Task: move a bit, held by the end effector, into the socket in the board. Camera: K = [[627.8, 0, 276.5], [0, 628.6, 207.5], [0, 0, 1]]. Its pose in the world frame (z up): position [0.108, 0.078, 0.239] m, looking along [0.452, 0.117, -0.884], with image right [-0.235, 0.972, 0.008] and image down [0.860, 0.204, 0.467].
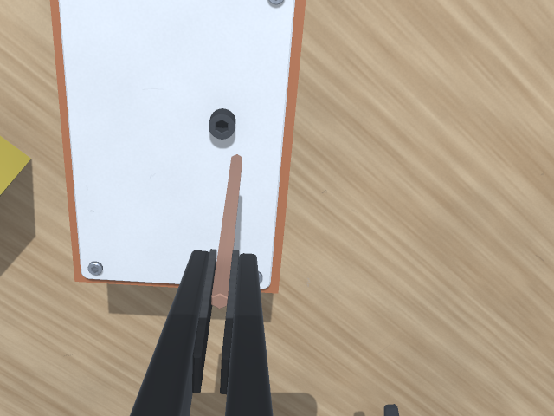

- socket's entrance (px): [221, 126]
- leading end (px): [236, 159]
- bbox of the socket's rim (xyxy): [215, 120, 227, 132]
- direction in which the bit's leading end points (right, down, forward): [-0.01, -0.47, 0.88]
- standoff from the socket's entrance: 18.5 mm
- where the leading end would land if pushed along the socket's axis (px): [239, 135]
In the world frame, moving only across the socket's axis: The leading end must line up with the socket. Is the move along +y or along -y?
-y
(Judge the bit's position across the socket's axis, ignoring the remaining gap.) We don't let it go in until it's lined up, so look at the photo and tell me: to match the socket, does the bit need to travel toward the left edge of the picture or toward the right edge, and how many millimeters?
Toward the left edge, 5.8 mm
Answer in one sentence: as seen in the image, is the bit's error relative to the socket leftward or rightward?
Its error is rightward.
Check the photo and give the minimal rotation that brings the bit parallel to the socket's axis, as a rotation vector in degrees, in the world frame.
[0, 0, 0]
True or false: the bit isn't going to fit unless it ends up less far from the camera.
True
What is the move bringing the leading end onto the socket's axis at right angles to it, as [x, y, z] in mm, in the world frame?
[-1.5, -5.9, 0.0]
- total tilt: 0°
